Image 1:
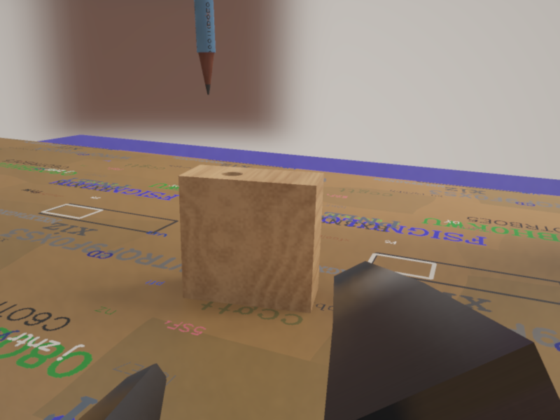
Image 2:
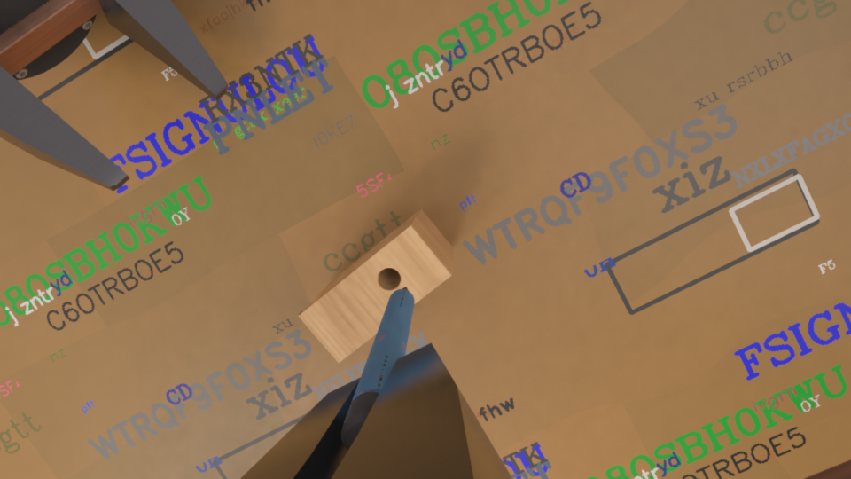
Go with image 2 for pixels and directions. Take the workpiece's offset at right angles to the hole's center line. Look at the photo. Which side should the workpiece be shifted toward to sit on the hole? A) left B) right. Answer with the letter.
A

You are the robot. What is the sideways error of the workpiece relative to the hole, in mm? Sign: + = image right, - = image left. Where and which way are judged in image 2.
+9.7 mm

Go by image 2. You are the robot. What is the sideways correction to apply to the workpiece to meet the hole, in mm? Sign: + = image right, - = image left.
-9.7 mm

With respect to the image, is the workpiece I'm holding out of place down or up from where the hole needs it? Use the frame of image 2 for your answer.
up

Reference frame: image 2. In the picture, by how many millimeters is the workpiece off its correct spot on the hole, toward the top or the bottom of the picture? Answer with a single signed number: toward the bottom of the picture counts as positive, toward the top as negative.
-5.3 mm

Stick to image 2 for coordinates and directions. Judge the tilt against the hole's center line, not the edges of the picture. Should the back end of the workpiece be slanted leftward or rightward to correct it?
It should be slanted leftward.
